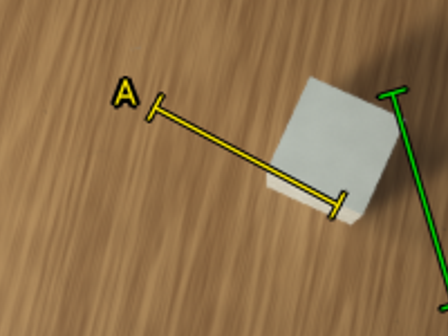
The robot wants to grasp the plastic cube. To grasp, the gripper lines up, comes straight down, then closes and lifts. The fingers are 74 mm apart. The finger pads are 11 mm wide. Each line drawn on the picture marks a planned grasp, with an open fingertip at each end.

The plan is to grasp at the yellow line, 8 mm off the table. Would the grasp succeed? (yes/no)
no
